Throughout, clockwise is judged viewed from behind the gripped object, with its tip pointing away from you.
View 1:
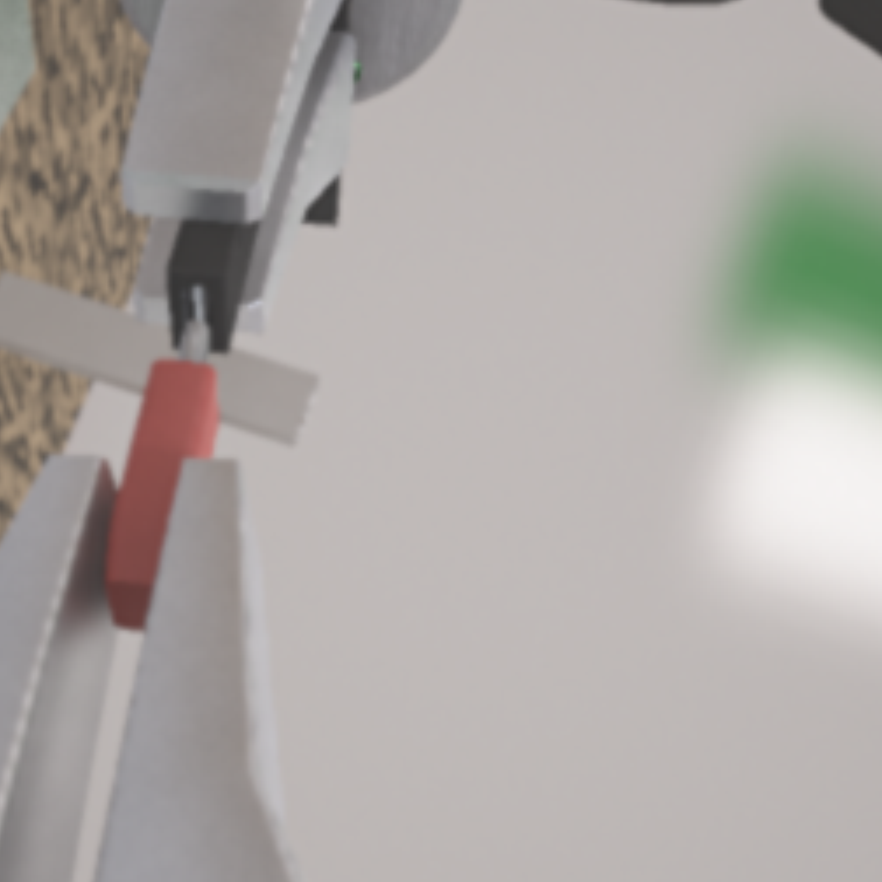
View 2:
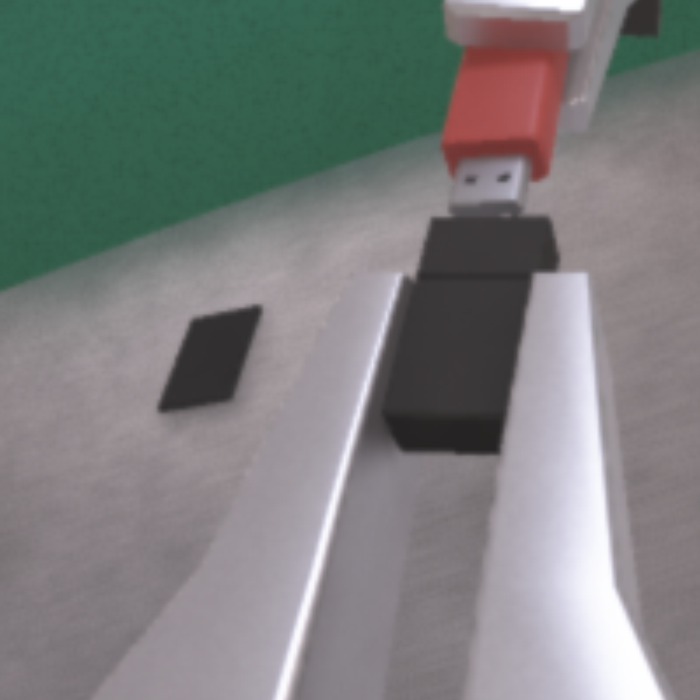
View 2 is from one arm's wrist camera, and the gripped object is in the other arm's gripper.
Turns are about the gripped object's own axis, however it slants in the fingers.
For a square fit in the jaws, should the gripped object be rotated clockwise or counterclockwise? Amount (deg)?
8° counterclockwise
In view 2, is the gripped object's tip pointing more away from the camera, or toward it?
toward
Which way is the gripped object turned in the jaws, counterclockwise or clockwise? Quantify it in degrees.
8° clockwise
